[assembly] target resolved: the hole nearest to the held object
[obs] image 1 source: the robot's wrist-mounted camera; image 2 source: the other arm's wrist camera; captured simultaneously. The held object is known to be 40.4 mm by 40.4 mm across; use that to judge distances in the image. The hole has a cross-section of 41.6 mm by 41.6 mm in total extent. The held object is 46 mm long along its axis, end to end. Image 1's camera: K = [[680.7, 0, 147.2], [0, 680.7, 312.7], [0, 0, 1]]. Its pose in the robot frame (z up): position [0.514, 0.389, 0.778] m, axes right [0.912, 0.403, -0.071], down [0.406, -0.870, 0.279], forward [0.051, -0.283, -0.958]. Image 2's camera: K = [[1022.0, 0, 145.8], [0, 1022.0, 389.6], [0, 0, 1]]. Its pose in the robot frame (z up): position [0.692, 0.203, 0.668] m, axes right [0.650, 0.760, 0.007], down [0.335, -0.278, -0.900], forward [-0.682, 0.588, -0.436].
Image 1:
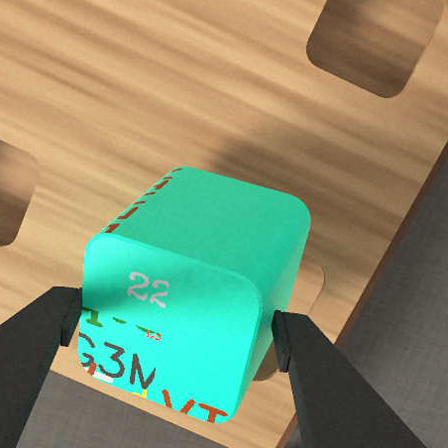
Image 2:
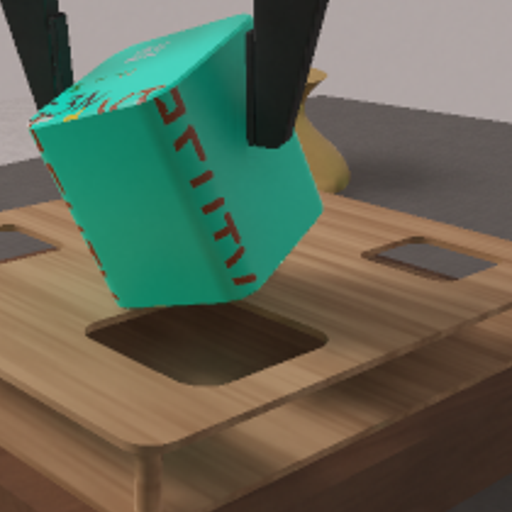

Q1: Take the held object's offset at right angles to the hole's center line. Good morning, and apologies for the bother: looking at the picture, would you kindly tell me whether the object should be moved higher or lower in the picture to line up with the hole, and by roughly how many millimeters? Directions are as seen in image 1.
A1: Lower, by 18.0 mm
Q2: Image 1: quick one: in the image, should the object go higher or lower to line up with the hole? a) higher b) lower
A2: b
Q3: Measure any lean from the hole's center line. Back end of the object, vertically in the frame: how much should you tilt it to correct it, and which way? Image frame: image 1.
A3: 14°, up
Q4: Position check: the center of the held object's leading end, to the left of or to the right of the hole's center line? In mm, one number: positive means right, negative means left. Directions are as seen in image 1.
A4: -4.4
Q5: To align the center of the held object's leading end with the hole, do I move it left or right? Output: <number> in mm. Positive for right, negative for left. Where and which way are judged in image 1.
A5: 4.4
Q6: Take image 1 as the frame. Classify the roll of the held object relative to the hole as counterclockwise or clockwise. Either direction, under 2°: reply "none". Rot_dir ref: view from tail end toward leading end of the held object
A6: Counterclockwise
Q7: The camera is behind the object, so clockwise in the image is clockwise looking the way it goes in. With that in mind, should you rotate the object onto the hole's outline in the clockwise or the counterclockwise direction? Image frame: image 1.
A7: Rotate it in the clockwise direction.
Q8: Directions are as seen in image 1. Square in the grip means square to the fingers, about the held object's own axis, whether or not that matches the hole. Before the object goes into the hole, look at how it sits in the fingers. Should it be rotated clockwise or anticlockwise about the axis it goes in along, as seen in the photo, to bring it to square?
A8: It should be rotated anticlockwise.
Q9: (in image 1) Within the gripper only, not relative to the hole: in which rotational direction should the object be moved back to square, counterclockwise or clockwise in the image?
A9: Counterclockwise
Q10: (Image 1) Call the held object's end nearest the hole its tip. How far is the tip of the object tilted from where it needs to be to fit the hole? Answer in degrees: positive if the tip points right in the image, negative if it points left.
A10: +20°
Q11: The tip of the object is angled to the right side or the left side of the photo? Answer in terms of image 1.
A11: It is angled to the right side.
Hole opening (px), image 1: (237, 301)
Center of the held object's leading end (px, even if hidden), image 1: (225, 248)
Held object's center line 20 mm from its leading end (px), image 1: (200, 281)
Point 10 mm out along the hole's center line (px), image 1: (239, 311)
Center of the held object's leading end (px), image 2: (219, 256)
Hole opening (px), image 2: (205, 334)
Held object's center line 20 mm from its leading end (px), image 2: (185, 178)
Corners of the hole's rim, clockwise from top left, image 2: (70, 329), (208, 287), (343, 339), (201, 393)
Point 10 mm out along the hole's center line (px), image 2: (207, 290)
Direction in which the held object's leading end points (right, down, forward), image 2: [0.41, 0.79, 0.47]
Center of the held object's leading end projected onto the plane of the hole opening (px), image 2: (217, 304)
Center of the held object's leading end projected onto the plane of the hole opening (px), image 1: (224, 241)
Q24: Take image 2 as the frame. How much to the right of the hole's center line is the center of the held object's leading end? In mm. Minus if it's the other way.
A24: 2.5
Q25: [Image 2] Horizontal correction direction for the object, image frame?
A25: left
